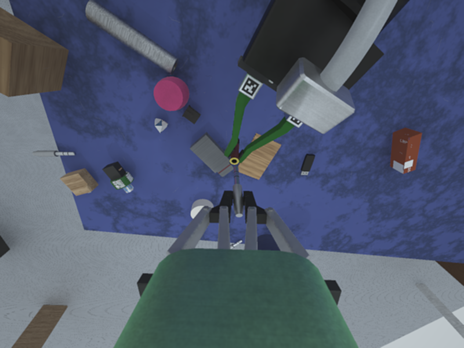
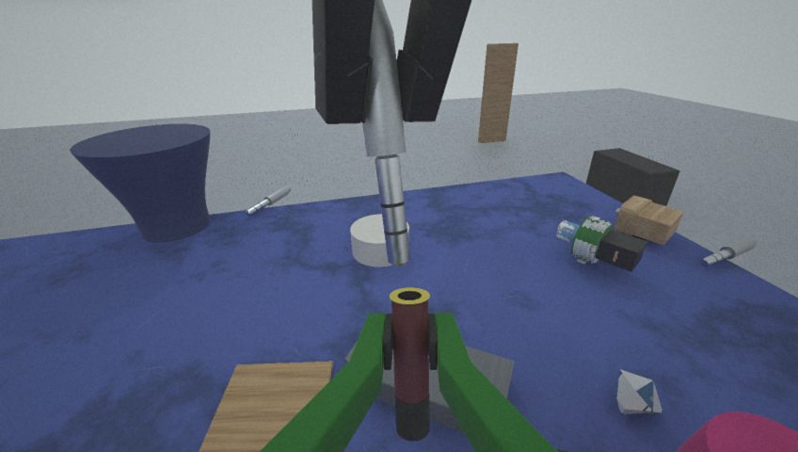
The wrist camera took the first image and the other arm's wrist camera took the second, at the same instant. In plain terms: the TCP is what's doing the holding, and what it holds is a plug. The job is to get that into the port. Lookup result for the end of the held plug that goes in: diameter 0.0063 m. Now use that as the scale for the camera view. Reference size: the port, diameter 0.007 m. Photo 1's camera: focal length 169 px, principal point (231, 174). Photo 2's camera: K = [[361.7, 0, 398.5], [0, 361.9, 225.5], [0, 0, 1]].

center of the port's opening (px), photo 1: (234, 161)
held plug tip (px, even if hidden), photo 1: (235, 167)
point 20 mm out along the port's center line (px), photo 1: (233, 172)
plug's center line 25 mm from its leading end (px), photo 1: (236, 183)
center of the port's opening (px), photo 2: (409, 295)
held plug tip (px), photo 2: (399, 262)
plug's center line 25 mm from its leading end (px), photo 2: (388, 173)
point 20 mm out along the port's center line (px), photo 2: (407, 227)
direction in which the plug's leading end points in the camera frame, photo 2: [0.11, 0.96, 0.26]
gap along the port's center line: 10 mm
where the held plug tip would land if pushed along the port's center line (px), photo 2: (400, 296)
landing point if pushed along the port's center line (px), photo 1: (236, 161)

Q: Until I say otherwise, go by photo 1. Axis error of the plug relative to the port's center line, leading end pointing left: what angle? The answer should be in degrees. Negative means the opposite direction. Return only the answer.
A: 5.4

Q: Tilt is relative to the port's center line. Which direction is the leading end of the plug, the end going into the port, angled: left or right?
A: left

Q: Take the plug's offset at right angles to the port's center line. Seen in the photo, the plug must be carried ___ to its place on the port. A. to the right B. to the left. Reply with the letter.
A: B

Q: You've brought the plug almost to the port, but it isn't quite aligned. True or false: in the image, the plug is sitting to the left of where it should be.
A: False

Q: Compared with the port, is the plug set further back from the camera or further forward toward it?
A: Further back

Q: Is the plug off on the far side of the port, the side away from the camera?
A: Yes

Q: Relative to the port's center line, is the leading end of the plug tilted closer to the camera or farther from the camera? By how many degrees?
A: 0.3 deg farther
